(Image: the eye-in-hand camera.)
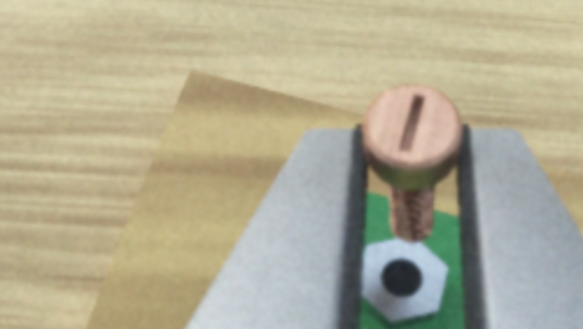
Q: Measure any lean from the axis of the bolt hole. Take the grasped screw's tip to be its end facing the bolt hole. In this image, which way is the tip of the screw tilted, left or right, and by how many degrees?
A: Right, 7 degrees
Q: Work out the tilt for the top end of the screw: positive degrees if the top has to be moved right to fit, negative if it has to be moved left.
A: +7°
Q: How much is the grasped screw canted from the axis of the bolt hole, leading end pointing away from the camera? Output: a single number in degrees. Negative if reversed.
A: 4
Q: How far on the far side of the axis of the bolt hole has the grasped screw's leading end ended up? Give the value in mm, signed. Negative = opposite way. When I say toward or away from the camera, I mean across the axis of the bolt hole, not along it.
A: 3
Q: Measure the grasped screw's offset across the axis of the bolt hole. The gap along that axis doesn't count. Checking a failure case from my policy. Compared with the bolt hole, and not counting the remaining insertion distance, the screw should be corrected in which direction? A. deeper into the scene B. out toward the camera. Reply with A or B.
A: B
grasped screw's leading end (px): (412, 225)
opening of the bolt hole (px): (402, 277)
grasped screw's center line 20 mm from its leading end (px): (412, 139)
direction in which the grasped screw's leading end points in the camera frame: [0.00, 0.44, 0.90]
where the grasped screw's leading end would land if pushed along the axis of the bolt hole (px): (403, 254)
